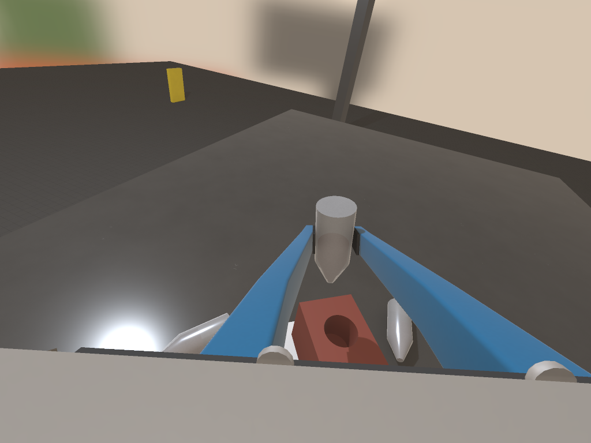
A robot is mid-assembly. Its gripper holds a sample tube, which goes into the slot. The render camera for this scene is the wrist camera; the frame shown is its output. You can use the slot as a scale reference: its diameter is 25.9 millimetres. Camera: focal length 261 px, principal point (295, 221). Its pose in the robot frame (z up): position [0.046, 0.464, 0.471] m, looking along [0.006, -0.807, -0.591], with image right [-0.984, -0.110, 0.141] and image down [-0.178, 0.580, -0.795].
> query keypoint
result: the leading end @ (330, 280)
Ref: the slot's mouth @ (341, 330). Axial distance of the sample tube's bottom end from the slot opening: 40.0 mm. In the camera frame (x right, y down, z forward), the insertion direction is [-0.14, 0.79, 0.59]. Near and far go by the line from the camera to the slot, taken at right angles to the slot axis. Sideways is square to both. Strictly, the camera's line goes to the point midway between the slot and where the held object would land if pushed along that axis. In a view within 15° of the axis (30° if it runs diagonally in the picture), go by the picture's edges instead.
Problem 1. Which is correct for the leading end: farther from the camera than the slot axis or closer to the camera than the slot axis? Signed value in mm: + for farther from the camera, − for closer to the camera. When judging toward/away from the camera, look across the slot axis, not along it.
4.5
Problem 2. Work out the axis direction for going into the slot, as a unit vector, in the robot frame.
[0.00, 0.00, -1.00]
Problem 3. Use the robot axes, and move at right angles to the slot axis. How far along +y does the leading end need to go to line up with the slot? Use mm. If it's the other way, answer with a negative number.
10.3
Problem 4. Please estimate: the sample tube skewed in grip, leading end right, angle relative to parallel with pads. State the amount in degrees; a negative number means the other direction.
0
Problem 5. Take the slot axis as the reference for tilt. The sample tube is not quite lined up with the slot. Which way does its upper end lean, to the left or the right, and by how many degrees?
To the left, 9°
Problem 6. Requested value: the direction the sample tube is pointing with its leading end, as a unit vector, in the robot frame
[-0.16, 0.00, -0.99]
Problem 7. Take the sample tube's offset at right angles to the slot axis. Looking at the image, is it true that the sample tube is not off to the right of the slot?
Yes
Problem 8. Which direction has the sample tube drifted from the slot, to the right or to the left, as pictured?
It has drifted to the left.
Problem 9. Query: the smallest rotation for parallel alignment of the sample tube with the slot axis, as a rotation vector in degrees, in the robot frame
[0, -9, 0]
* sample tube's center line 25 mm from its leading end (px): (332, 253)
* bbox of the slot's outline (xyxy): [324, 315, 358, 347]
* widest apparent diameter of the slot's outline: 37 px
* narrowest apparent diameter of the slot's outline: 29 px
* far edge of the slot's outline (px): (345, 316)
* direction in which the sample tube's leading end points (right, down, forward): [0.02, 0.81, 0.58]
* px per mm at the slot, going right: 1.4
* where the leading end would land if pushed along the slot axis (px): (319, 314)
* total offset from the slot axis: 20.0 mm
